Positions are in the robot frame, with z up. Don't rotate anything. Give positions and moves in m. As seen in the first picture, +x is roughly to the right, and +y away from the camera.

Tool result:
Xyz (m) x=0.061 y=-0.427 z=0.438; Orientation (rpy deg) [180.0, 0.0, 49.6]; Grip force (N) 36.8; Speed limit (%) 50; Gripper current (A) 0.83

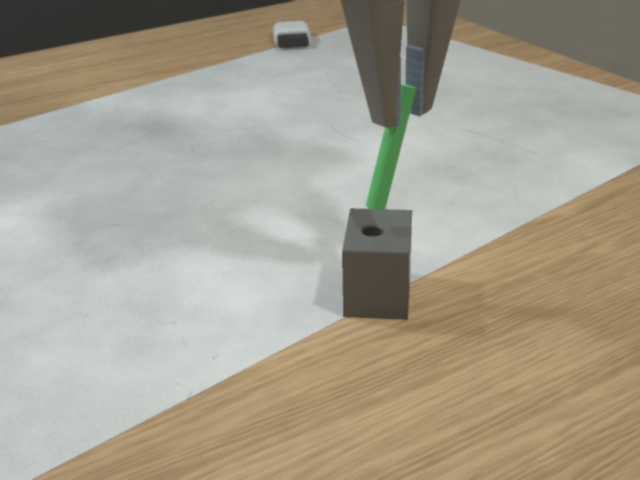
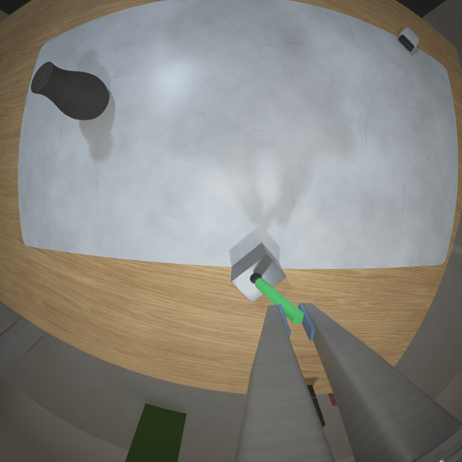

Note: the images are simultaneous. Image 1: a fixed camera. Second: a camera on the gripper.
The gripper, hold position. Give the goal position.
x=0.061 y=-0.427 z=0.438
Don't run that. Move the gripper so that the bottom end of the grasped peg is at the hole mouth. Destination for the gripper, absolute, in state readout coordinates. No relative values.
x=0.060 y=-0.429 z=0.430
